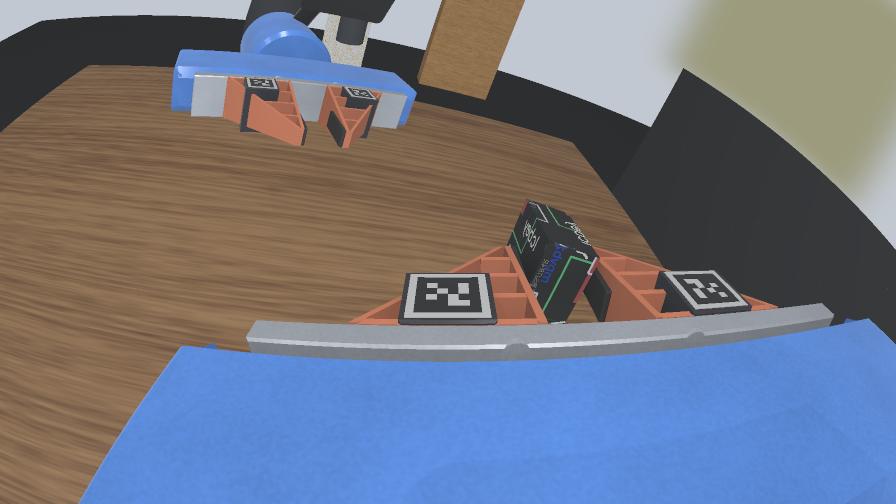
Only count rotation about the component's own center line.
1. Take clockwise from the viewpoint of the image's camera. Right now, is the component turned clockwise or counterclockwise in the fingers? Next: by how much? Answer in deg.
18° clockwise
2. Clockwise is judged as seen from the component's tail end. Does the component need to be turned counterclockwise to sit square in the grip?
Yes
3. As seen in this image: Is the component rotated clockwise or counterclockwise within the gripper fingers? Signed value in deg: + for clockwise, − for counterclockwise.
18
